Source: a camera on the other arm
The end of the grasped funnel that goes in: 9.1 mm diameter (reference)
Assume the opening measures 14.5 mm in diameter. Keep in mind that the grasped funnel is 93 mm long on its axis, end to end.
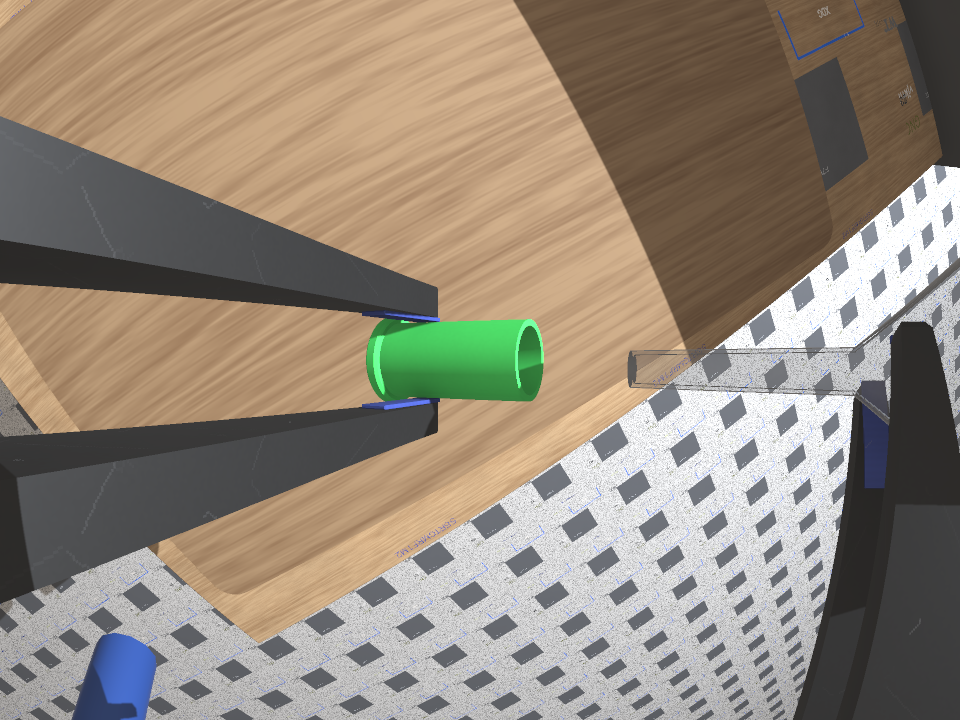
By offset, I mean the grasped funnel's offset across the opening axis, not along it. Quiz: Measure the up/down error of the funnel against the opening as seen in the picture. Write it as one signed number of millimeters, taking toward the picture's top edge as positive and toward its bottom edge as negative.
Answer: -2 mm
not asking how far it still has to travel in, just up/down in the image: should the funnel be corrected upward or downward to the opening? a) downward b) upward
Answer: b
